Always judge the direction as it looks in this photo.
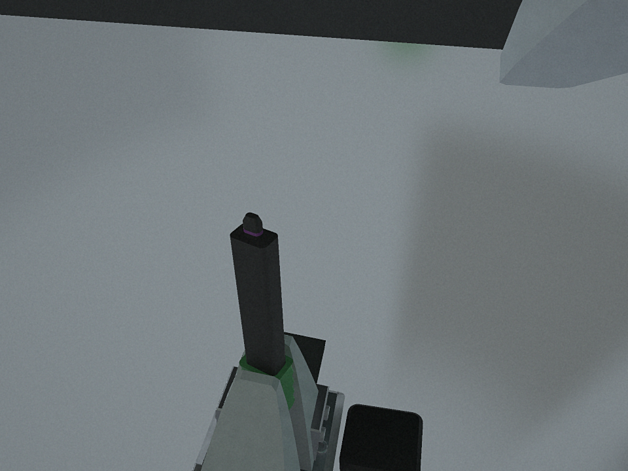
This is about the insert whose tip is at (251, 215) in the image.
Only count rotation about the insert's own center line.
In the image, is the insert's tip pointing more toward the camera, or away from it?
toward
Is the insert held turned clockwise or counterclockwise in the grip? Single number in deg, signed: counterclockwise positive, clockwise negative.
-20.3
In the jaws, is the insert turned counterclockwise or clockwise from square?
clockwise
